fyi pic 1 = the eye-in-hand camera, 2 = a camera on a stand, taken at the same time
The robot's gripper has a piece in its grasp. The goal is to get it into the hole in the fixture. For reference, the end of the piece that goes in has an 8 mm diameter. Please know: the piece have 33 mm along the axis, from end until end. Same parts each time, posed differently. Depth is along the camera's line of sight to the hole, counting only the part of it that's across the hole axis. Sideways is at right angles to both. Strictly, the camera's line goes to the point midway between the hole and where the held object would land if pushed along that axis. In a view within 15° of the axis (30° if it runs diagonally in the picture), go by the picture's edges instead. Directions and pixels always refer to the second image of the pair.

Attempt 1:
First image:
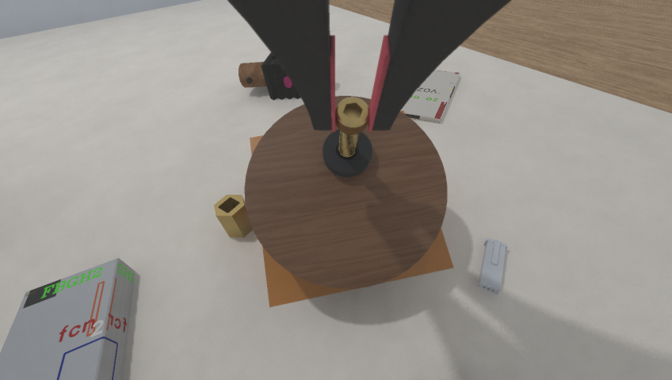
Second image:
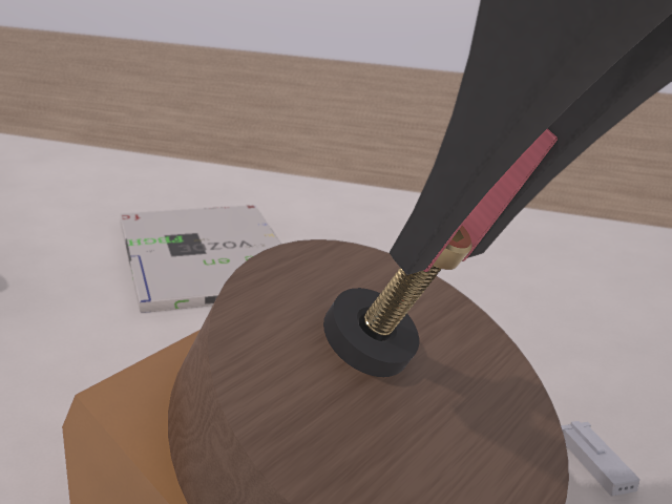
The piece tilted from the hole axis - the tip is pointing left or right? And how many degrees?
1.8° left
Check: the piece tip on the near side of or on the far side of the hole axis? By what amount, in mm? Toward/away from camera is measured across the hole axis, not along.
0.4 mm to the near side

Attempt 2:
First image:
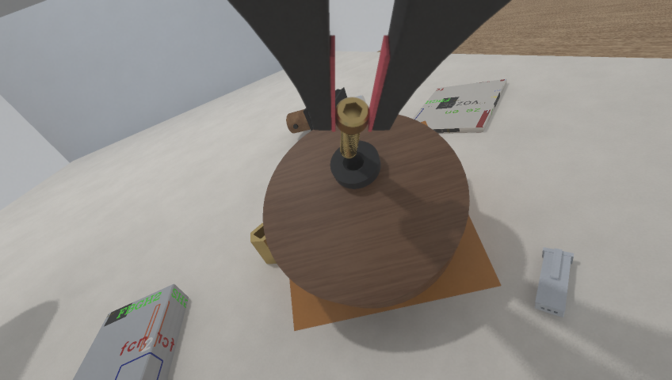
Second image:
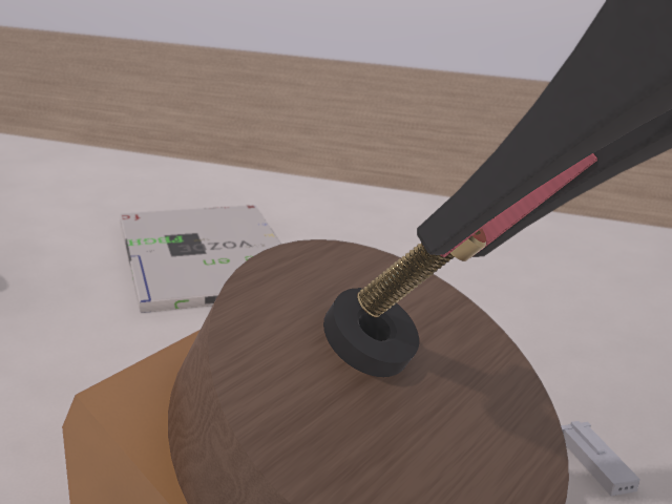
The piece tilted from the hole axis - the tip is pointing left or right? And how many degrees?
14.9° left
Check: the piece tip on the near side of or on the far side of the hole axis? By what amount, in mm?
0.0 mm

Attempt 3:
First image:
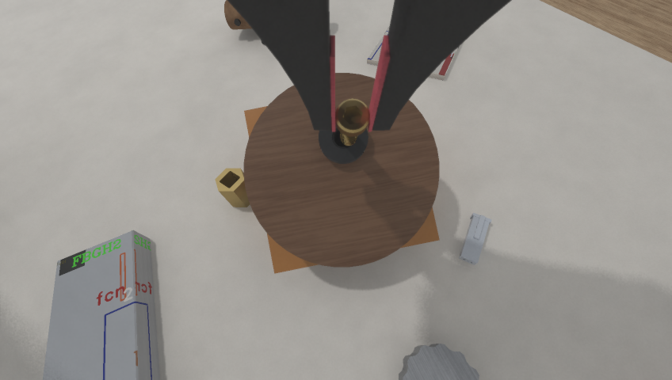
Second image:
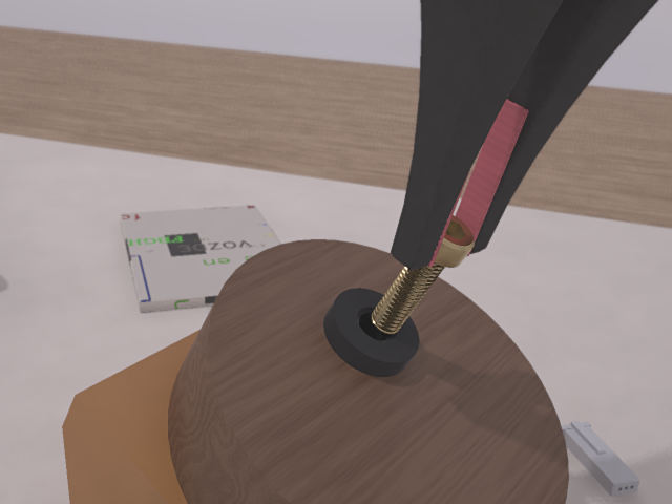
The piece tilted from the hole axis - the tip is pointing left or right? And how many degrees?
0.0°
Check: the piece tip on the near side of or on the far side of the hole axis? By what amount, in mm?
2.1 mm to the far side
